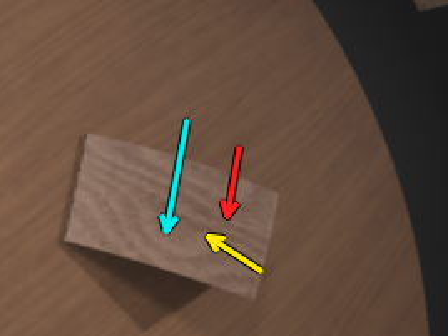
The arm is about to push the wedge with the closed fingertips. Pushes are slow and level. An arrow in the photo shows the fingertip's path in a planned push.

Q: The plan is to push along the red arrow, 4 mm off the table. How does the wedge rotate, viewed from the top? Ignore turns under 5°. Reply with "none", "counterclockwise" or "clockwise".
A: clockwise
